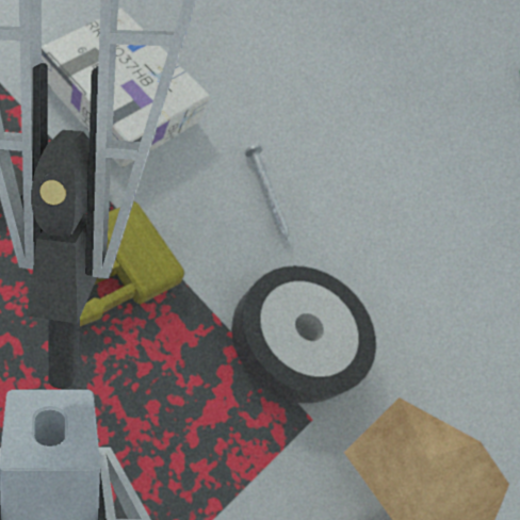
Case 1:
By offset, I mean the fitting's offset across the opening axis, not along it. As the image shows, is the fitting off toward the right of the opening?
Yes

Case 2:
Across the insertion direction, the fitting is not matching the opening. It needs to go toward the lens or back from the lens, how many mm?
Toward the lens, 4.0 mm.

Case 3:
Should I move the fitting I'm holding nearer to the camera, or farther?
I should move it nearer.

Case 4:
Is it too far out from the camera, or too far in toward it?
Too far out from the camera, 4.0 mm.

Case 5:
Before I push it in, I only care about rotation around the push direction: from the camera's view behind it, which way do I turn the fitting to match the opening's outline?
Counterclockwise
